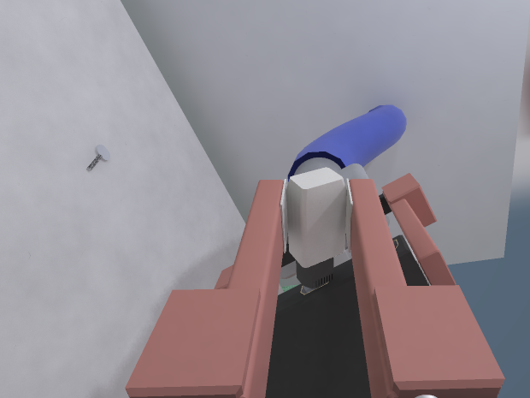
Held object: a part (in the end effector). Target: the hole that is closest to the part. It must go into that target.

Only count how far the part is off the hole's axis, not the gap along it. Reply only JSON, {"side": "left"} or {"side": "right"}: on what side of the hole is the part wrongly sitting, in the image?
{"side": "right"}
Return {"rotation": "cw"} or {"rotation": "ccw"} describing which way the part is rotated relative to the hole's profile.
{"rotation": "ccw"}
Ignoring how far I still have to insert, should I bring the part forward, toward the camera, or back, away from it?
I should bring it back.
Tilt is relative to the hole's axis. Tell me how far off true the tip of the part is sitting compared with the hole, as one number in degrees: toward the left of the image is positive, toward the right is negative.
21.9°
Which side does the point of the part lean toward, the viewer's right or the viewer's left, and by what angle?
The viewer's left, 21.9°
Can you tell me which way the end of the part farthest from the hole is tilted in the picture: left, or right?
Right
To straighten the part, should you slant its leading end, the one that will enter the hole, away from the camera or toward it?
toward
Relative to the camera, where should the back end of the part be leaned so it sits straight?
Away from the camera
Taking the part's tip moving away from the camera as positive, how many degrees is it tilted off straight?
27.2°
